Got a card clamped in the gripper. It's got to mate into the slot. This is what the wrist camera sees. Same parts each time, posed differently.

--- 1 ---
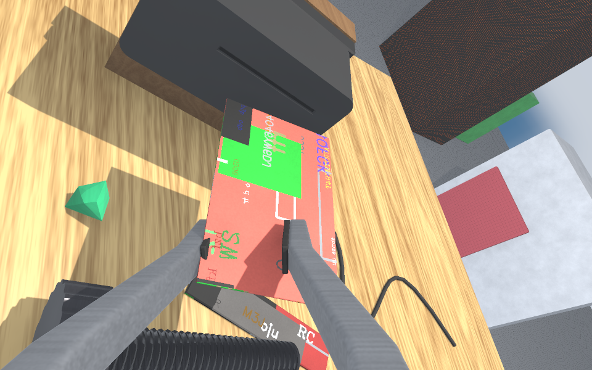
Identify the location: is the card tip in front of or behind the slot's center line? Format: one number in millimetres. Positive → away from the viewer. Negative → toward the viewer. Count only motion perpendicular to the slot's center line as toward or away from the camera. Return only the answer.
11

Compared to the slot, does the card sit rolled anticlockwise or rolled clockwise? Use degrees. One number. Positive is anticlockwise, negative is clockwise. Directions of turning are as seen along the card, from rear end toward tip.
11

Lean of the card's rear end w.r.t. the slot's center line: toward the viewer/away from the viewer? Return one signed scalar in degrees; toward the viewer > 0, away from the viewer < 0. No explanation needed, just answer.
-1

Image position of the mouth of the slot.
[269, 82]

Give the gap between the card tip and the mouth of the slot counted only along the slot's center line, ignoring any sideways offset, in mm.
13 mm

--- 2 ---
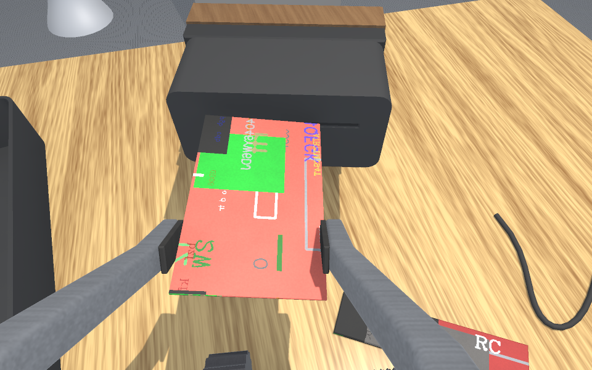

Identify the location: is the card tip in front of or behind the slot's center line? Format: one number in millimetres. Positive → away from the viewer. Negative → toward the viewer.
-2

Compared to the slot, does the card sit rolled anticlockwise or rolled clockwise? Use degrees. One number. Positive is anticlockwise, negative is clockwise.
-6

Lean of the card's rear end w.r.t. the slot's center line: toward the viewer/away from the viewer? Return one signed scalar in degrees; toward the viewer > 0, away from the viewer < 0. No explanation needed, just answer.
-1

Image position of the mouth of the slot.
[301, 124]

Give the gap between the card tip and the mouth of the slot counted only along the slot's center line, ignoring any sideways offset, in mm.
1 mm

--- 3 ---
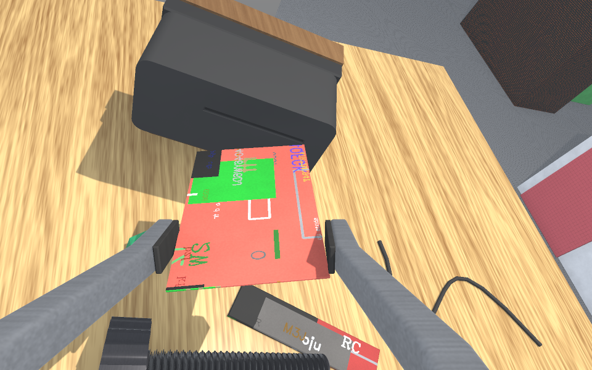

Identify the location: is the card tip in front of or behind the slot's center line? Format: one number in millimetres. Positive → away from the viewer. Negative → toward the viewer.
0

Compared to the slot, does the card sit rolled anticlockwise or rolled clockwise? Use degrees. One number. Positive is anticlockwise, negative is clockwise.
23

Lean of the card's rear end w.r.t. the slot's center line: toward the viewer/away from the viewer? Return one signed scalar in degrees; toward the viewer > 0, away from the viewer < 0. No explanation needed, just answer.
17

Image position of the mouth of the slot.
[255, 126]

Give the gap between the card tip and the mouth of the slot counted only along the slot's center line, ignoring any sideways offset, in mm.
16 mm
